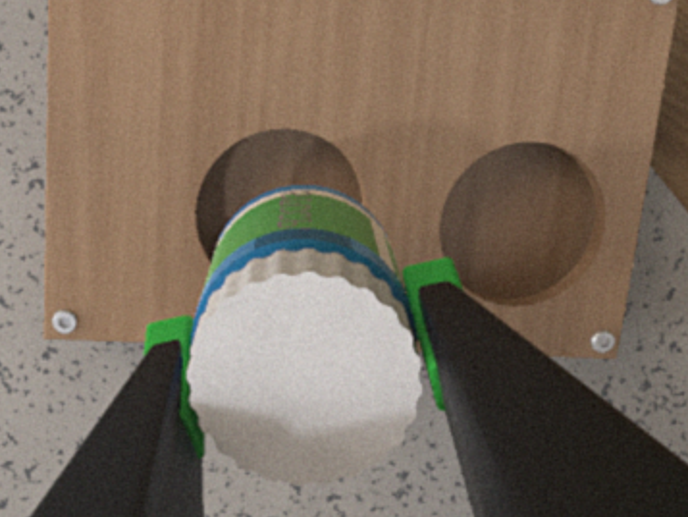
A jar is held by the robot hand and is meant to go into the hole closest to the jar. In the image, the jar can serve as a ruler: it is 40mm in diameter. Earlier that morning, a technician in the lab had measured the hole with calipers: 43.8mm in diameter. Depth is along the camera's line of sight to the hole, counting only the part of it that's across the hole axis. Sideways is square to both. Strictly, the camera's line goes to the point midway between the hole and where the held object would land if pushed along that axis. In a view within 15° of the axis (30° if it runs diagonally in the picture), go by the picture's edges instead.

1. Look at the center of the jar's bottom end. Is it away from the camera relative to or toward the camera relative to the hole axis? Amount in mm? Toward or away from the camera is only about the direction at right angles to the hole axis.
away, 6 mm

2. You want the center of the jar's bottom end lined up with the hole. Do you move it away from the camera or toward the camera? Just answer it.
toward
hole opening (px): (281, 214)
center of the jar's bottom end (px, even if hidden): (303, 269)
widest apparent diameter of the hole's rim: 173 px
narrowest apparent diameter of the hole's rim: 166 px
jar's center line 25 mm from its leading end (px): (303, 311)
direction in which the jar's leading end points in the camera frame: [0.09, -0.27, 0.96]
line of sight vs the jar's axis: 19 degrees
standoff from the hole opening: 28 mm
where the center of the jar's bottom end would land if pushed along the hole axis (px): (287, 237)
